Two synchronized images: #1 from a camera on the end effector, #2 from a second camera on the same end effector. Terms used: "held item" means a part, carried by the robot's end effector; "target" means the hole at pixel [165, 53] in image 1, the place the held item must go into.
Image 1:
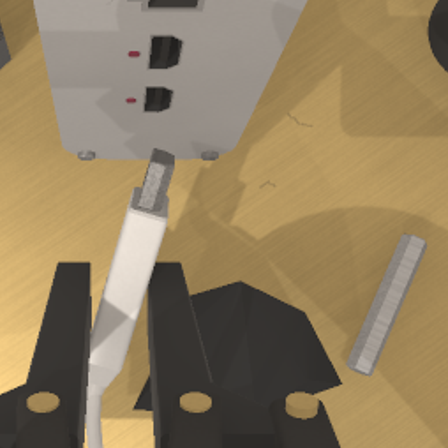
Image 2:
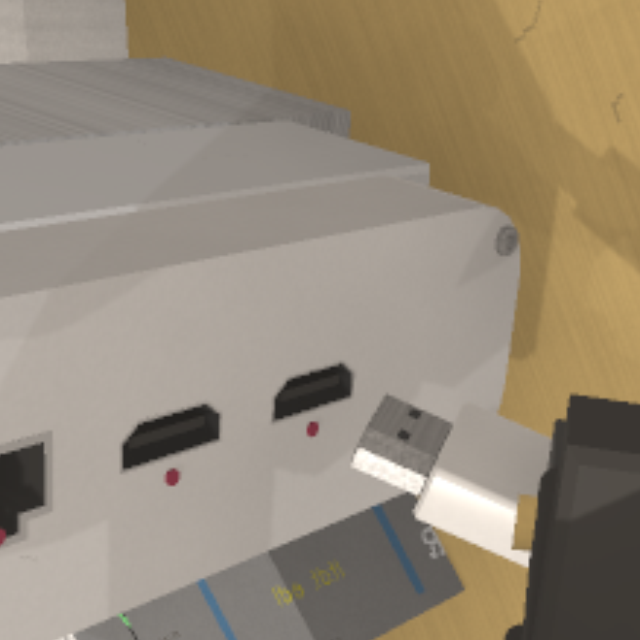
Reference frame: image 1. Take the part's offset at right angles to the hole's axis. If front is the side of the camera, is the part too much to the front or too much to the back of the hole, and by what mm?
Too much to the back, 19.0 mm.
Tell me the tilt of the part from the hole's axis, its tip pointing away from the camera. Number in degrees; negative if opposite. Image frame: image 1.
-26.4
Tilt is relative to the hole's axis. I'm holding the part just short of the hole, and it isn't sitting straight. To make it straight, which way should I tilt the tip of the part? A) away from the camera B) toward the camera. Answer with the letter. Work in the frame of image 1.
A
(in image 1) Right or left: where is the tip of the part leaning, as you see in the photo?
right
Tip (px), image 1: (163, 157)
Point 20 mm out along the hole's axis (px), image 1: (166, 168)
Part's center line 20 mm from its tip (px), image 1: (134, 253)
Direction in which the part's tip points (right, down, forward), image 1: [0.27, -0.90, -0.35]
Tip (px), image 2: (369, 424)
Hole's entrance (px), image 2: (172, 434)
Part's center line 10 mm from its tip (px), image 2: (446, 459)
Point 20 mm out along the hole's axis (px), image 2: (306, 492)
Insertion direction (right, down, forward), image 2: [-0.84, -0.35, 0.42]
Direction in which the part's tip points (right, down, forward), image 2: [-0.91, -0.41, -0.11]
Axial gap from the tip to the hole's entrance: 12.9 mm
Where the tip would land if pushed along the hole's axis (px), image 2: (288, 392)
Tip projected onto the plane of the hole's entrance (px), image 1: (163, 91)
